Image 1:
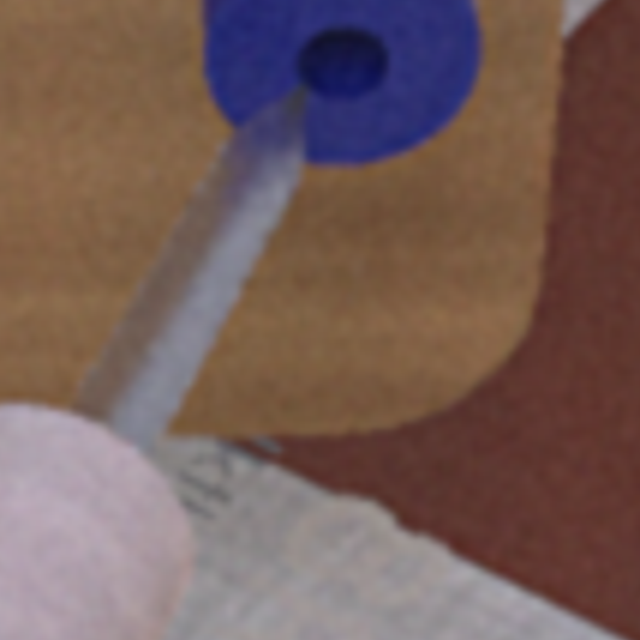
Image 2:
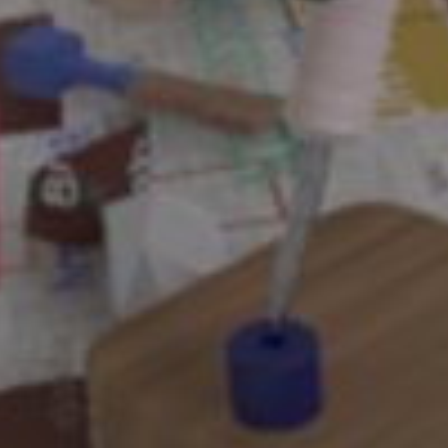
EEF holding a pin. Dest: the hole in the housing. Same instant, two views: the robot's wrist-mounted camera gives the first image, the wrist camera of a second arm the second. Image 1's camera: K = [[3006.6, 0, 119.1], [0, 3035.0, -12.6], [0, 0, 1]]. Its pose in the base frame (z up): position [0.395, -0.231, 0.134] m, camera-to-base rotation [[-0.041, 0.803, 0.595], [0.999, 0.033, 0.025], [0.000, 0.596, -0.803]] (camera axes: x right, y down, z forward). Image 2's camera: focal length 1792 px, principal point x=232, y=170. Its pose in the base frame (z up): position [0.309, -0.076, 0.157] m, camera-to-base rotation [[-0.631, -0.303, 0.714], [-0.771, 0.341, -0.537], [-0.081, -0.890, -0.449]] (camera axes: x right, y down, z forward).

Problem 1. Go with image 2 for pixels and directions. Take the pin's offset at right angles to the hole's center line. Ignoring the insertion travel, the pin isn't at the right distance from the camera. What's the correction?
Bring it closer to the camera.
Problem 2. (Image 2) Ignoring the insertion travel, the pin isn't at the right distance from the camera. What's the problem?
It's too far from the camera.
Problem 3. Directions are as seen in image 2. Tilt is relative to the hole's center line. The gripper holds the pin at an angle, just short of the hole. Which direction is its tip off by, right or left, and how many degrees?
Left, 17 degrees
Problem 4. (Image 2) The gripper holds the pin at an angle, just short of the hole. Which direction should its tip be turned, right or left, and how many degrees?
Right, 17 degrees
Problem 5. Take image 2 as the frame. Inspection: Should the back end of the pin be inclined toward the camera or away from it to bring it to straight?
The back end should be inclined 13° toward the camera.
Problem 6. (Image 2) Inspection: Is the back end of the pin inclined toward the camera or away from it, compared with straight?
The back end is inclined 13° away from the camera.
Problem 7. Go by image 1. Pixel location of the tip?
x=302, y=89
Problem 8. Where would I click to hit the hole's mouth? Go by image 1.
x=343, y=63
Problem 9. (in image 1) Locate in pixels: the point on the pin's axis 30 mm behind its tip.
x=84, y=475
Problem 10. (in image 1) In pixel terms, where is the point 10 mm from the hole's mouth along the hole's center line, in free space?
x=355, y=191
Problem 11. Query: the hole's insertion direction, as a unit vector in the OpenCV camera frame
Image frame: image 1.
[0.00, -0.60, 0.80]
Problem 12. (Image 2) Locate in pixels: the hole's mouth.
x=271, y=341
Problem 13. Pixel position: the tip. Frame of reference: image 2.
x=275, y=330
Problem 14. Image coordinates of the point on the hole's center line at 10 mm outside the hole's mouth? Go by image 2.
x=267, y=283
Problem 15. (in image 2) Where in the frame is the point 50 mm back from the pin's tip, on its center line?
x=351, y=9
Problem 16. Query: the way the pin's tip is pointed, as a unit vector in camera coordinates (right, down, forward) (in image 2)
[-0.21, 0.95, 0.23]
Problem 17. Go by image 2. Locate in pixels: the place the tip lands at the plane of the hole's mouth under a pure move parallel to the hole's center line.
x=275, y=332
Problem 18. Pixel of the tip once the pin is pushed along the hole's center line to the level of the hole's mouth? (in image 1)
x=302, y=85
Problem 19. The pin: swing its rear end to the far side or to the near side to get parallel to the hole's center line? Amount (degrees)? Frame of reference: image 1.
Far side, 4°
